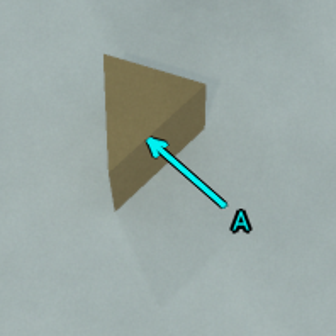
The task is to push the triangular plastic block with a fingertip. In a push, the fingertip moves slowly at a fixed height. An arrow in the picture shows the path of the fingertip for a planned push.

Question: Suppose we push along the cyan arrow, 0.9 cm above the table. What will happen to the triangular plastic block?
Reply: It slides along with almost no turn.
